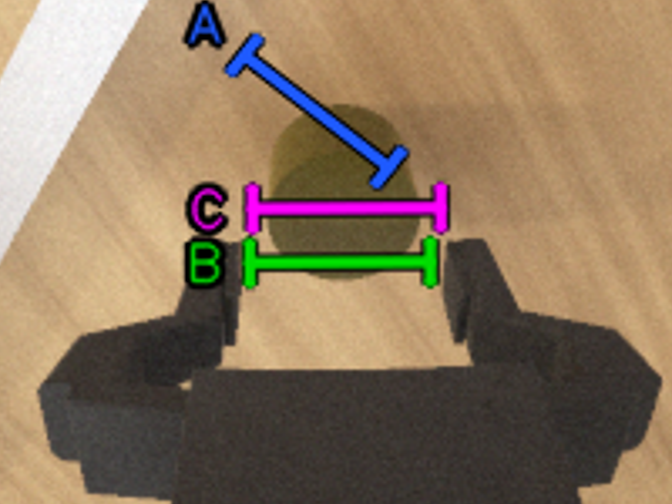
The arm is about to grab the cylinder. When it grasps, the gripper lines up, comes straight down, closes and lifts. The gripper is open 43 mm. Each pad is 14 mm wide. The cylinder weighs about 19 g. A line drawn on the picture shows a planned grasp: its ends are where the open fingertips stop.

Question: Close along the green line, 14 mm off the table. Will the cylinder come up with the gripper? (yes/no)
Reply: no
